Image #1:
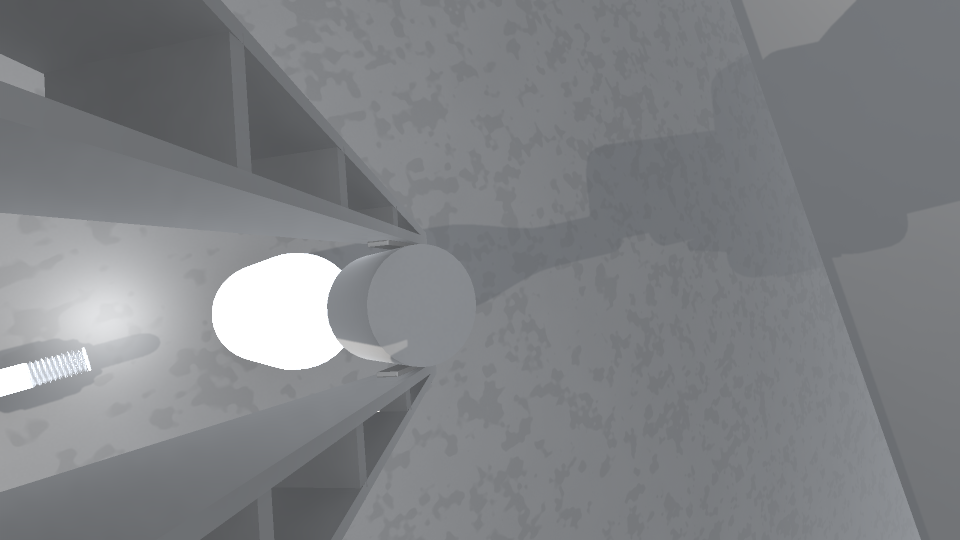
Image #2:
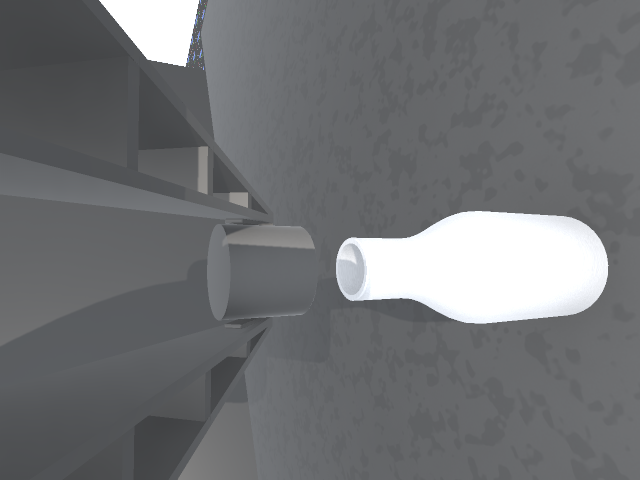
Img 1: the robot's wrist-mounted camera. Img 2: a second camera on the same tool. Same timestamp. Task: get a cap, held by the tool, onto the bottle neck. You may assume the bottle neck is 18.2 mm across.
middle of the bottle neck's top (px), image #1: (353, 308)
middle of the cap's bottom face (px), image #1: (378, 307)
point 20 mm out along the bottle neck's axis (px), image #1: (387, 306)
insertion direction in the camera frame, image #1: [-0.58, 0.08, 0.81]
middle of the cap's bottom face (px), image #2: (298, 270)
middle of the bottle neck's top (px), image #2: (350, 269)
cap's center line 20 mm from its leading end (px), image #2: (225, 271)
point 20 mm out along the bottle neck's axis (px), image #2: (286, 270)
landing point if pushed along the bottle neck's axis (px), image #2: (351, 269)
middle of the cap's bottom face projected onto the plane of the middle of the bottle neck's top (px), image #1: (351, 308)

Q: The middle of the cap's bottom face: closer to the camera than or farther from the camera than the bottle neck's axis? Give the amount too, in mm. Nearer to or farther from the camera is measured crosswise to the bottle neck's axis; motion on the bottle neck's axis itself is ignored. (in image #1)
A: closer, 0.6 mm

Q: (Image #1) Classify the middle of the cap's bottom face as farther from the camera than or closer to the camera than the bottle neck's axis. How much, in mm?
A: closer, 0.6 mm

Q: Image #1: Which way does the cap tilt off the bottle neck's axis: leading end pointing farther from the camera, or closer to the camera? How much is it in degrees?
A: 0 degrees
